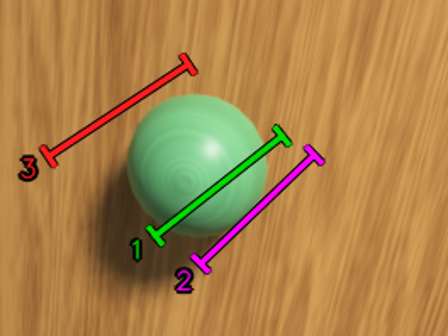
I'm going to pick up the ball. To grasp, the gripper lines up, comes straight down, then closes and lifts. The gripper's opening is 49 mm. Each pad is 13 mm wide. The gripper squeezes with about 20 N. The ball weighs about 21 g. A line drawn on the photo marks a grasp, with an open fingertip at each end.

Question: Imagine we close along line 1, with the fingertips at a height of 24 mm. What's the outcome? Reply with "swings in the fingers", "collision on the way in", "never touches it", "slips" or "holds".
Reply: holds
